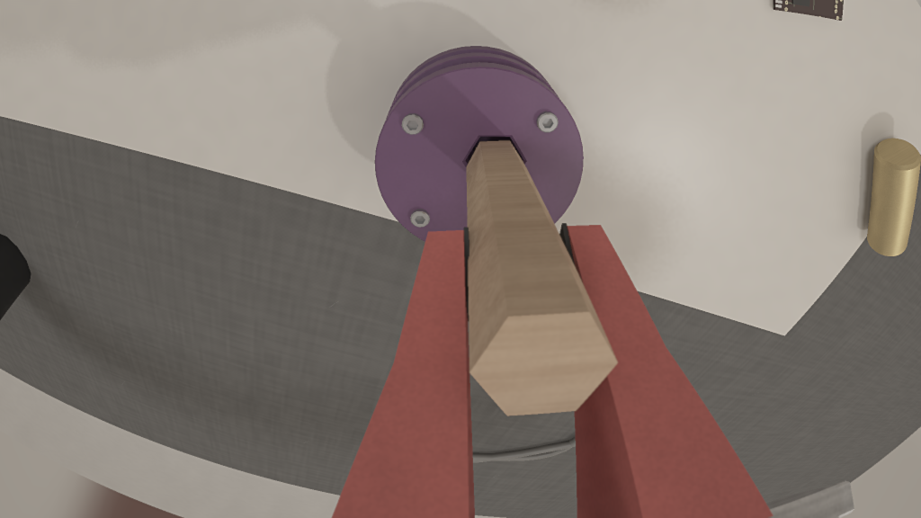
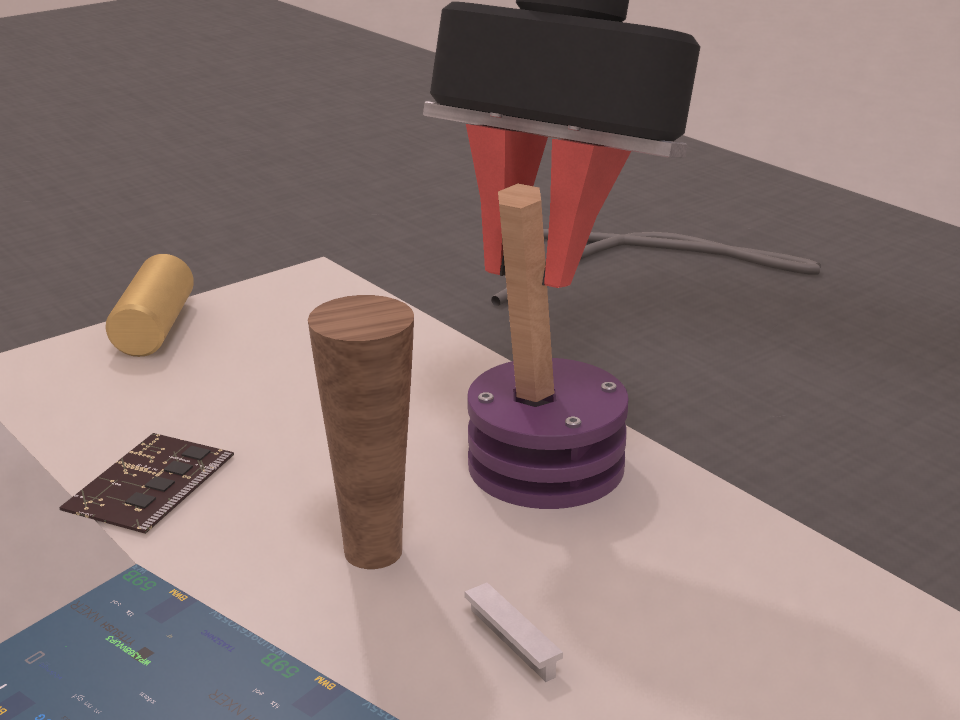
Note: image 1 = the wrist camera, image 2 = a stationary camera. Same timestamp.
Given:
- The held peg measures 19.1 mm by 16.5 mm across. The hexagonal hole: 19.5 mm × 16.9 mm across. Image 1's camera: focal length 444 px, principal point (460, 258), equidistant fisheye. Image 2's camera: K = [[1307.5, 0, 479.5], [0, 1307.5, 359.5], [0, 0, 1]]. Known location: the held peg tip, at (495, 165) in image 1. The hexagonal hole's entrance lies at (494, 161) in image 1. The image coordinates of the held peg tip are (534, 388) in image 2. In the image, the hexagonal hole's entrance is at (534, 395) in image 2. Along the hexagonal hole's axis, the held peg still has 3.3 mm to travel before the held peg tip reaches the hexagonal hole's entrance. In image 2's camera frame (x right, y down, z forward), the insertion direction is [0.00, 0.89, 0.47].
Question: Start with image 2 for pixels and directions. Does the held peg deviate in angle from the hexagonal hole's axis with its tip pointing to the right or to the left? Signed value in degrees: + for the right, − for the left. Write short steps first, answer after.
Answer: Tip at (534, 388)
50 mm back along its center line: (527, 295)
If it were straight, that would be at (536, 284)
The difference has a component of 8.9 px to the left
At about 2.39 px/mm, that's 8.9 / 2.39 = 3.7 mm
Its back end leans asin(3.7 / 50) = 4° that way, so its tip points to the right
So: 4

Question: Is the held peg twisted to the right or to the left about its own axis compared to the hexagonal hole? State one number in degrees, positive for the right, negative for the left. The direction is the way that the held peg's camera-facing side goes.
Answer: 2

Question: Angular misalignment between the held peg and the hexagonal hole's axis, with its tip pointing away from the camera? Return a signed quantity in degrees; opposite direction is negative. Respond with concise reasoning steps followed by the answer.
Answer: Tip at (534, 388)
50 mm back along its center line: (527, 295)
If it were straight, that would be at (536, 284)
The difference has a component of 9.0 px nearer to the camera
At about 1.0 px/mm, that's 9.0 / 1.0 = 9.0 mm
Its back end leans asin(9.0 / 50) = 10° that way, so its tip points further from the camera
So: 10
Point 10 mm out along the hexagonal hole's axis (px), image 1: (497, 174)
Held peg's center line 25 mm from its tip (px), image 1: (501, 188)
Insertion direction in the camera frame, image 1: [-0.01, -0.61, 0.79]
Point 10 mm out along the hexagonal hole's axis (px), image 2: (534, 375)
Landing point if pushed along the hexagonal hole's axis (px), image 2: (534, 394)
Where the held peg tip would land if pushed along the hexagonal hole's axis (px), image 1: (494, 161)

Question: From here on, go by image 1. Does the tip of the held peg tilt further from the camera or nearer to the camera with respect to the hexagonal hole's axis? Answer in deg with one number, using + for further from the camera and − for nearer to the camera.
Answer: 11

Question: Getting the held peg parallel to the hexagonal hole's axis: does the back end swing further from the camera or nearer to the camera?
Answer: Further

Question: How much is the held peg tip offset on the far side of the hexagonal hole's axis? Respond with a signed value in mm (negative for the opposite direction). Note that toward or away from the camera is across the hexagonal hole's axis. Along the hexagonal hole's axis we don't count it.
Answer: 0.1
